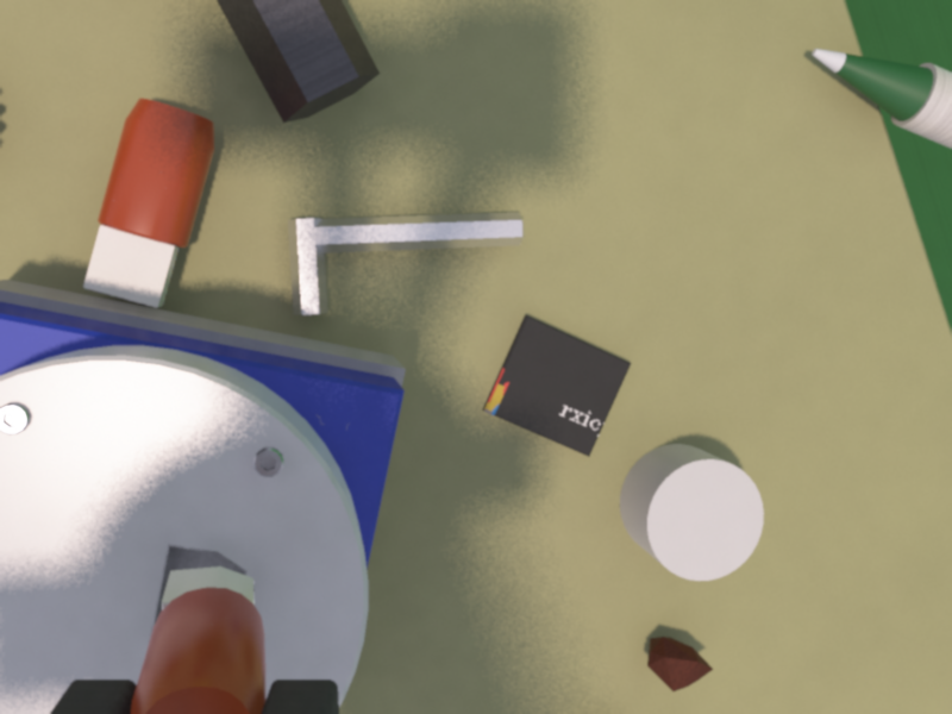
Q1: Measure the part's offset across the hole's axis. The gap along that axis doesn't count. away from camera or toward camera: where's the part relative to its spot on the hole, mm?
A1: toward camera, 1.1 mm
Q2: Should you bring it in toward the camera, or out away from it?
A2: Out away from it
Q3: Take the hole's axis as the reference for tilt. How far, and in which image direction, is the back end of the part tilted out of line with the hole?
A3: 3° to the right
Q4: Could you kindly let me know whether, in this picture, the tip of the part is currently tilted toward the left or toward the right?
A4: The tip is tilted toward the left.
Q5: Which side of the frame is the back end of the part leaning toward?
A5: Right
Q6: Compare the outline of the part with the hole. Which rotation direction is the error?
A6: Counterclockwise
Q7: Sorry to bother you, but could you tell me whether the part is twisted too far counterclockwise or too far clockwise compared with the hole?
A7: Counterclockwise
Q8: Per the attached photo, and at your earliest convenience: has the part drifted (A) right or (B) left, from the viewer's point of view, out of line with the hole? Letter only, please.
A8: A
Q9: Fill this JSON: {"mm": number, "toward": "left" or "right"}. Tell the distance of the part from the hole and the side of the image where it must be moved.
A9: {"mm": 3.3, "toward": "left"}
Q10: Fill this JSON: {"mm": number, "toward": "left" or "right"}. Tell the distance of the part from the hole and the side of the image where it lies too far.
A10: {"mm": 3.3, "toward": "right"}
